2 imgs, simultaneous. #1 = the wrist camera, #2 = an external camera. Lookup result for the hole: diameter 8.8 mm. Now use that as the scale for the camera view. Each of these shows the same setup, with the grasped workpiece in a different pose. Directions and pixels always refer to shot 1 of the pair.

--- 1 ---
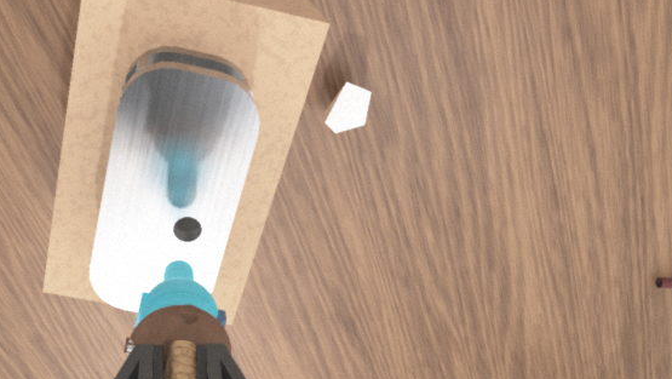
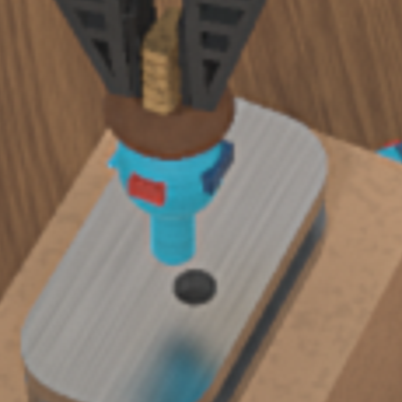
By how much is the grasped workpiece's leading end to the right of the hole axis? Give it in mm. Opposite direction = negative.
-2.7
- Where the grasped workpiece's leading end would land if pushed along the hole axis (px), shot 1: (178, 241)
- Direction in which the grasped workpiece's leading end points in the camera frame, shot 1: [-0.01, -0.44, 0.90]

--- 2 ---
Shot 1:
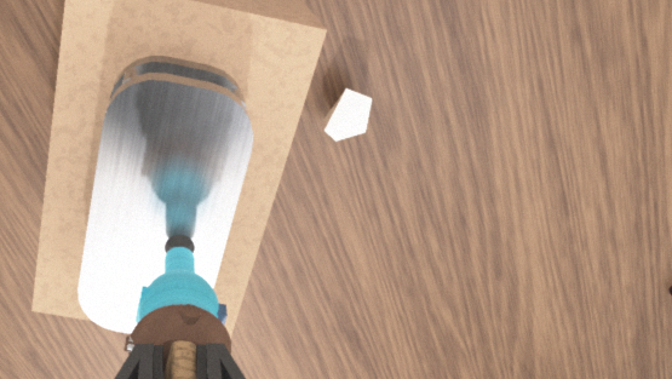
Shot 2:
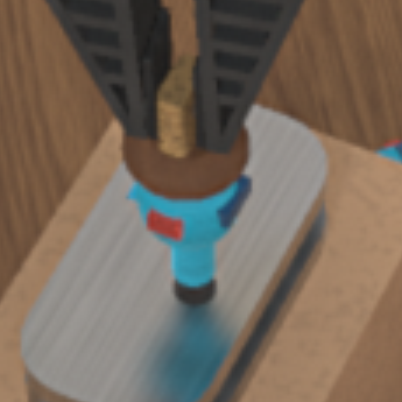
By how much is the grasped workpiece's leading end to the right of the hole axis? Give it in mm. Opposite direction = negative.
0.0
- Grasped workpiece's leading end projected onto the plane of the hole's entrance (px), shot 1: (179, 247)
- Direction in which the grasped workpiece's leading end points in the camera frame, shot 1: [0.00, -0.53, 0.85]

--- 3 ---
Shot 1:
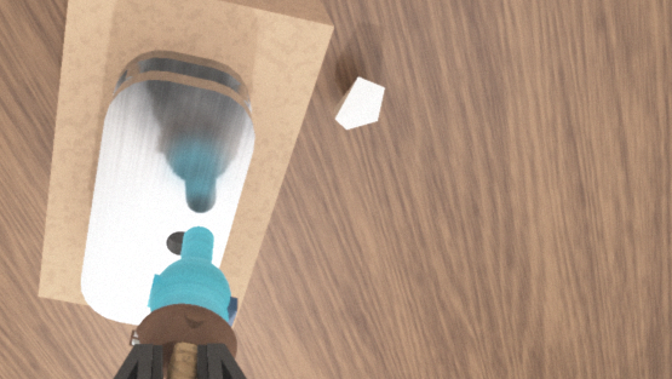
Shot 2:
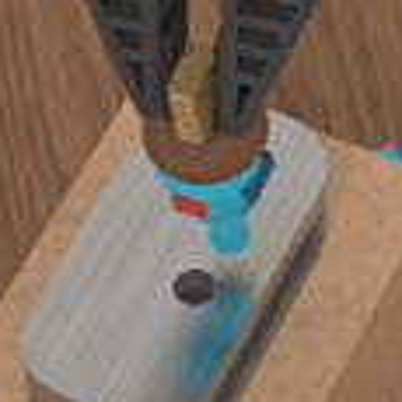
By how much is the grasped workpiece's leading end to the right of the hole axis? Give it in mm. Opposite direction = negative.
5.1
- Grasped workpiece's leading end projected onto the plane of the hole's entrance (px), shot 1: (199, 221)
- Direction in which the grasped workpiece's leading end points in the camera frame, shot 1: [0.10, -0.65, 0.75]
